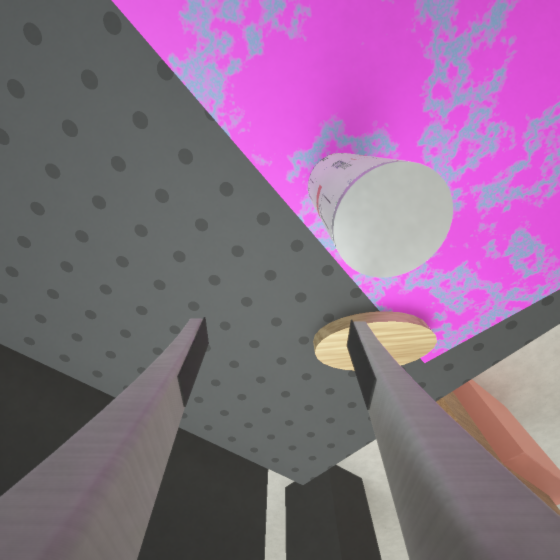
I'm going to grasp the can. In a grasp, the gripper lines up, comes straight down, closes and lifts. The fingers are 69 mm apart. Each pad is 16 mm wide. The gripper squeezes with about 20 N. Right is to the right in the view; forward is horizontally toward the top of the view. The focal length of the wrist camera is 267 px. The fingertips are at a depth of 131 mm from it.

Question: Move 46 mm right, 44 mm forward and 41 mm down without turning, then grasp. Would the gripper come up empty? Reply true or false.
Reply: false

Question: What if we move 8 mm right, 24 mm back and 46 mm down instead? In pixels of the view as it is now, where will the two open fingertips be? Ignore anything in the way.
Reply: [239, 316] and [340, 318]

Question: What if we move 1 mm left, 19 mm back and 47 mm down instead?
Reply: [227, 310] and [328, 312]

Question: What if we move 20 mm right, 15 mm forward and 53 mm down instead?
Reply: [255, 260] and [362, 262]

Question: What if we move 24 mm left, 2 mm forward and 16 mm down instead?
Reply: [170, 308] and [298, 310]

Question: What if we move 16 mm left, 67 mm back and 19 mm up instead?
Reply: [183, 452] and [311, 454]

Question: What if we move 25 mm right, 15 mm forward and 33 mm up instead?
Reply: [249, 354] and [445, 357]

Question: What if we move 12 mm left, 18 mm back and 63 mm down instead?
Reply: [215, 296] and [309, 298]

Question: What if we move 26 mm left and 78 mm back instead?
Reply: [181, 431] and [292, 433]
